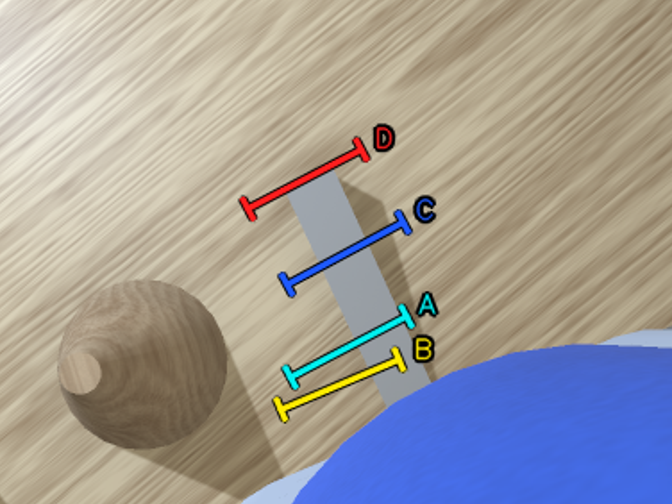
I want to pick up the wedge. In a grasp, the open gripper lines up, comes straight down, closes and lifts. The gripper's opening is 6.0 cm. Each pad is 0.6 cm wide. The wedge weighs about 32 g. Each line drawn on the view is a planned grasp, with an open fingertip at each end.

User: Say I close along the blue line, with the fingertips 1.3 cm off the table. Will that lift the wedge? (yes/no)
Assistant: yes
